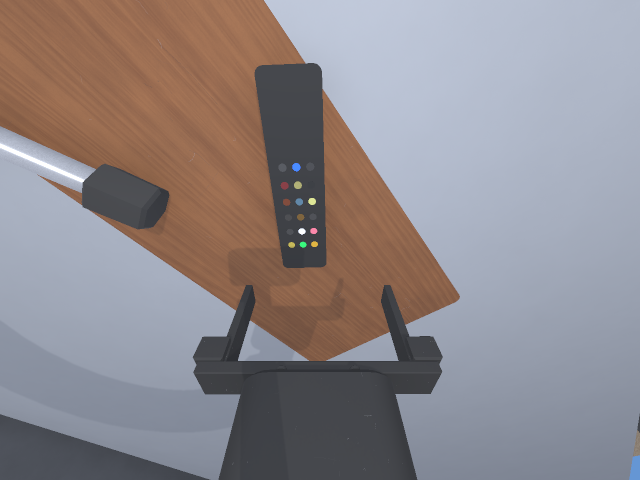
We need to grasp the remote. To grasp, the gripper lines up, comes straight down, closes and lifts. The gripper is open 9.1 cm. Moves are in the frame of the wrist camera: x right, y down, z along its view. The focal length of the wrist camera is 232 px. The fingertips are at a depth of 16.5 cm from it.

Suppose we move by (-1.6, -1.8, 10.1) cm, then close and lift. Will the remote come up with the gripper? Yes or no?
Yes
